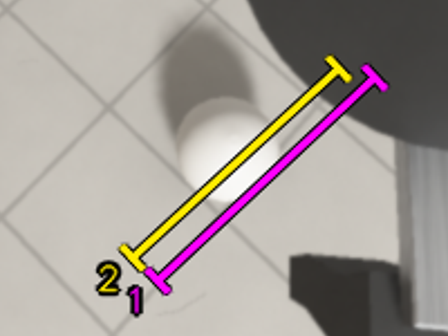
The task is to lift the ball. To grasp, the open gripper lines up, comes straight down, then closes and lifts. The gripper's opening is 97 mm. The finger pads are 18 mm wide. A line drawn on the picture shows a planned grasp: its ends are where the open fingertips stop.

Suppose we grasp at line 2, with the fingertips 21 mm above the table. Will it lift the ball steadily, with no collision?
Yes
